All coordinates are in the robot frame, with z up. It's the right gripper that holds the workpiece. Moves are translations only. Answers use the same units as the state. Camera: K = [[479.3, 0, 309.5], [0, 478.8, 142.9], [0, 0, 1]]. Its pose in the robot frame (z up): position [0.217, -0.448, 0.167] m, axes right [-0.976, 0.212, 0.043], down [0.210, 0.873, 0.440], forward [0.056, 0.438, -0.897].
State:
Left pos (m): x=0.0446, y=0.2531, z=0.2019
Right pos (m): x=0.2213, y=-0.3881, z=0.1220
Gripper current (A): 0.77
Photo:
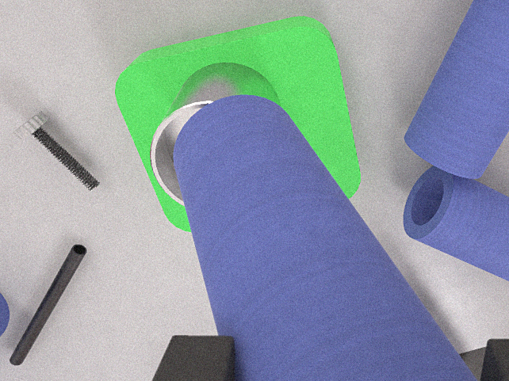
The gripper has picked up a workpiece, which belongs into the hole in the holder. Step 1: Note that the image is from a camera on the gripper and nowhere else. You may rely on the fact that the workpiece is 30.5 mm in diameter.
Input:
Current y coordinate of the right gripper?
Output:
-0.3881
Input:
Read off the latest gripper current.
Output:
0.77 A
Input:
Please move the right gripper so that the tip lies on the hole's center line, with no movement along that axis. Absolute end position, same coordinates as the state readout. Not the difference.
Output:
x=0.2306, y=-0.3813, z=0.1220
